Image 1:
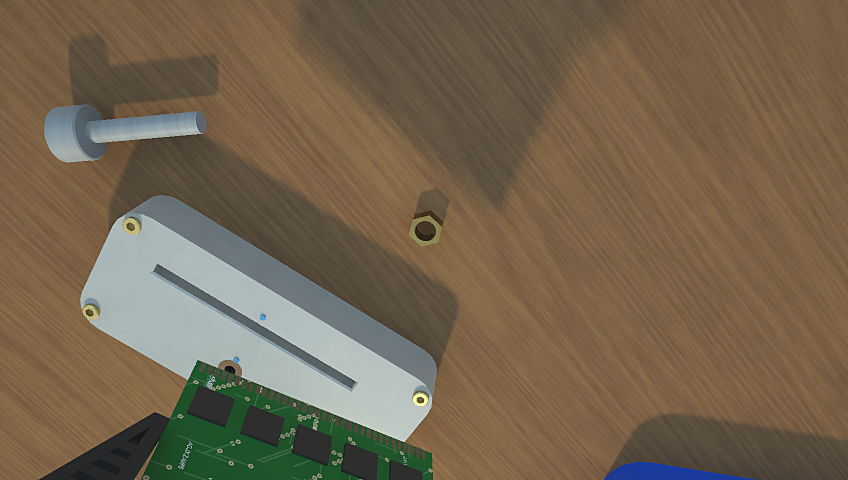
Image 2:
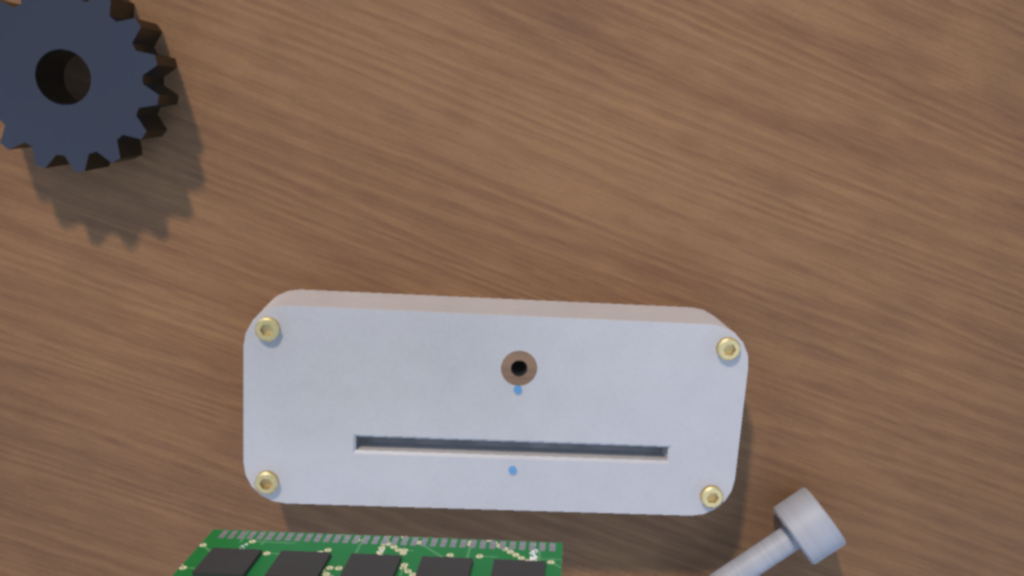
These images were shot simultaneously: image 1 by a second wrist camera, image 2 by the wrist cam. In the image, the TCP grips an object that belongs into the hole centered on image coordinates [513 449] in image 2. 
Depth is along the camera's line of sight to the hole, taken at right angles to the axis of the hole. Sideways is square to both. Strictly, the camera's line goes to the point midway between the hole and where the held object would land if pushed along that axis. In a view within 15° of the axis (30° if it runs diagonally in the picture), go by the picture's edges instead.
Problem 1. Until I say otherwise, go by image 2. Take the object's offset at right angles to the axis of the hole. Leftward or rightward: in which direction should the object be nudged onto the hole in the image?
Rightward
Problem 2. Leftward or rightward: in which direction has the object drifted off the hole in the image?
Leftward
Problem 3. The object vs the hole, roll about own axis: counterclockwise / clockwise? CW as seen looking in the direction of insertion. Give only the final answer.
Counterclockwise
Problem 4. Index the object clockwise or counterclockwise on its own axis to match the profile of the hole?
Clockwise
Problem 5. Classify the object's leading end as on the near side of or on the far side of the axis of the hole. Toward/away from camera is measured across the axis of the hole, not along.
Far side
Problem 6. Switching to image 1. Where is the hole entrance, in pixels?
(256, 328)
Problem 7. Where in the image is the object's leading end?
(319, 410)
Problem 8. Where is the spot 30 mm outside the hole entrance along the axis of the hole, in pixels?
(220, 381)
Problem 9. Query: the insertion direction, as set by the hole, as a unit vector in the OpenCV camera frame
[0.11, -0.39, 0.91]
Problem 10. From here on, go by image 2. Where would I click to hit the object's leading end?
(385, 539)
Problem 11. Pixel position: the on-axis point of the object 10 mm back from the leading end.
(374, 562)
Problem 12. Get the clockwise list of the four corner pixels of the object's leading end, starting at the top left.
(221, 529), (555, 542), (555, 549), (221, 536)
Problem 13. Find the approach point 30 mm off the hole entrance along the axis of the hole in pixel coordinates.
(523, 504)
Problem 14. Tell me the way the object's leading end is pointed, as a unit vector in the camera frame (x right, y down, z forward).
[0.09, -0.20, 0.98]
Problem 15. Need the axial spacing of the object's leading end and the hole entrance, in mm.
29.8 mm
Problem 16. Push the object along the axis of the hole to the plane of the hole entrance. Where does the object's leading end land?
(394, 480)
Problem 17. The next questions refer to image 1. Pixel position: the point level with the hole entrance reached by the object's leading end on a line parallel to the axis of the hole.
(342, 353)
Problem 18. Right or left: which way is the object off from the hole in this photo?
It's off to the right.
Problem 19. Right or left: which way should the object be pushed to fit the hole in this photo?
It should be pushed to the left.
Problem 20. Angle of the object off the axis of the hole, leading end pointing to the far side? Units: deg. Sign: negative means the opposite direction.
-1
